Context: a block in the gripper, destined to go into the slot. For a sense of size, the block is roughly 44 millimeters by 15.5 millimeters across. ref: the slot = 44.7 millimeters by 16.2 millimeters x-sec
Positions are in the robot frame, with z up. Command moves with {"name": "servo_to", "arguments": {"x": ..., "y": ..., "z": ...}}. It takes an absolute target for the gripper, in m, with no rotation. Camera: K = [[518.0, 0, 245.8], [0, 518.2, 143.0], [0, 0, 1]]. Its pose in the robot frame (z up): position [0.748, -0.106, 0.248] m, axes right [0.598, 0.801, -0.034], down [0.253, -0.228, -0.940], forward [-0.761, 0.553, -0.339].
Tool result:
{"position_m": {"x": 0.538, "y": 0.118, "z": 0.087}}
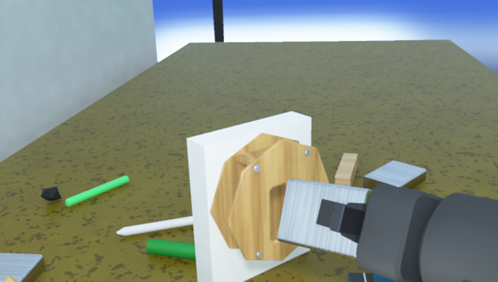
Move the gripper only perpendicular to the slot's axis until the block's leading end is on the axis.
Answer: {"name": "servo_to", "arguments": {"x": 0.538, "y": 0.129, "z": 0.072}}
